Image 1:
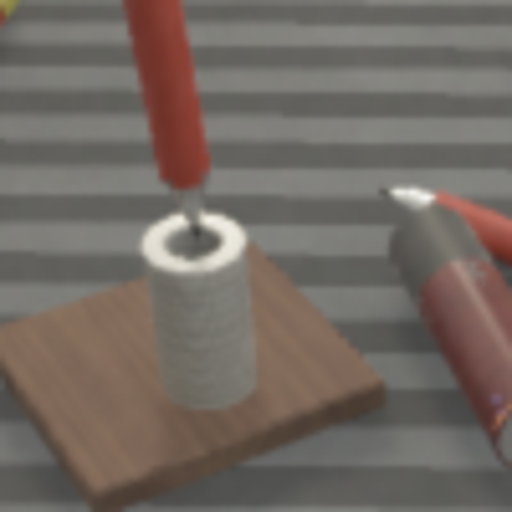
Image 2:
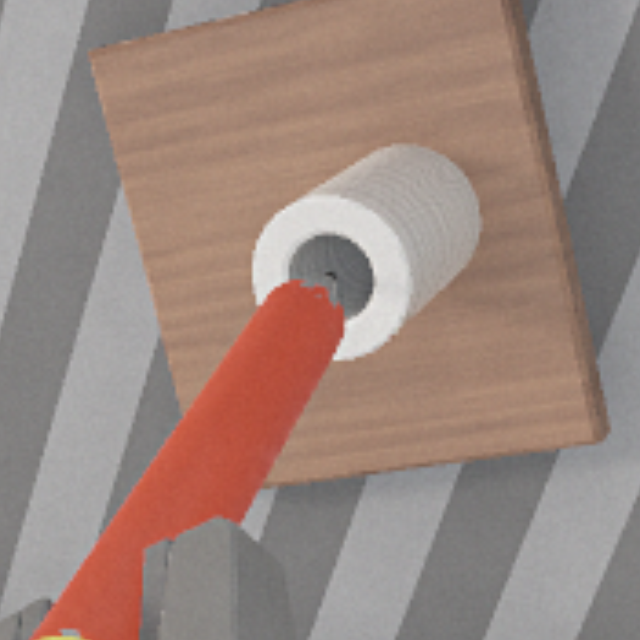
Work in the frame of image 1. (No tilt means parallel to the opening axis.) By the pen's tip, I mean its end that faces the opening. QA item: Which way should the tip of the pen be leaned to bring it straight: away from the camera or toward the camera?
The tip should be leaned 7.2° toward the camera.
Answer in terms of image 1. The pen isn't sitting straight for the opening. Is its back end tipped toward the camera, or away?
Toward
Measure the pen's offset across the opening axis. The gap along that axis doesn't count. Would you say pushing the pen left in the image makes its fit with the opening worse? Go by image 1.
No
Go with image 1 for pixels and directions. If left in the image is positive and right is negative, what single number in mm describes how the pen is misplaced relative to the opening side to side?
-0.9 mm
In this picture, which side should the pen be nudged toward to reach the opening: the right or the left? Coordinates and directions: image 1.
It should be nudged toward the left.
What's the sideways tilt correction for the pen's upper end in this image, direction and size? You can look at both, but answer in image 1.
Right, 3.2°
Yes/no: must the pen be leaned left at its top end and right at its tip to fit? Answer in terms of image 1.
no
